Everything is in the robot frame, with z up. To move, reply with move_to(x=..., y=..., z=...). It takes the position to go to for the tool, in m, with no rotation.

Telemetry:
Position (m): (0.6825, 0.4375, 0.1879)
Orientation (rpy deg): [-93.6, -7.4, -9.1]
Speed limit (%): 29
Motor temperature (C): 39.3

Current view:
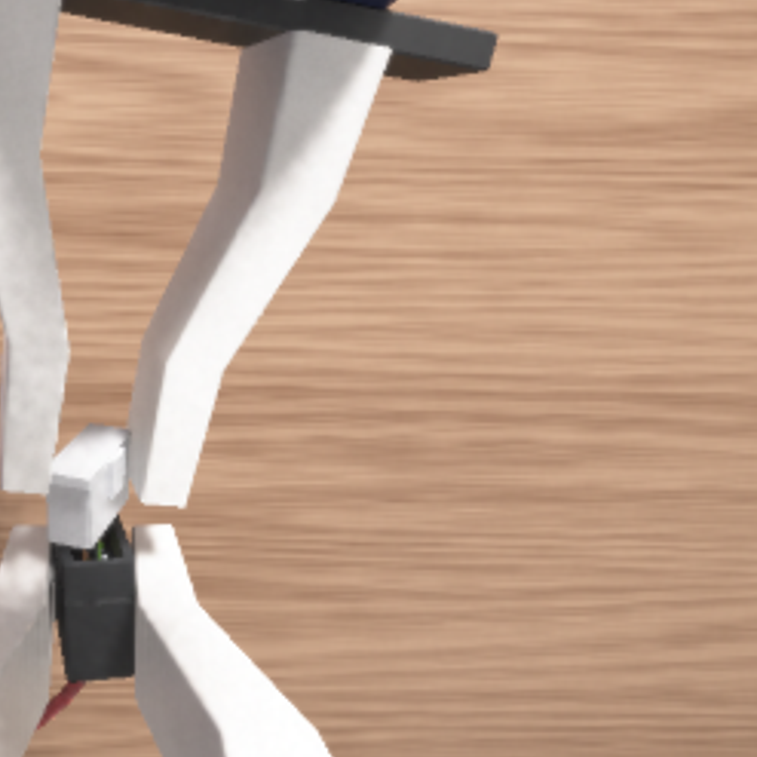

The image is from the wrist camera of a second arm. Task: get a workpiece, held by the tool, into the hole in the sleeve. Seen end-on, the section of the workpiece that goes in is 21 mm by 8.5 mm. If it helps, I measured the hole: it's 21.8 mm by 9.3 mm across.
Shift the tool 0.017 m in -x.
move_to(x=0.6655, y=0.4375, z=0.1879)
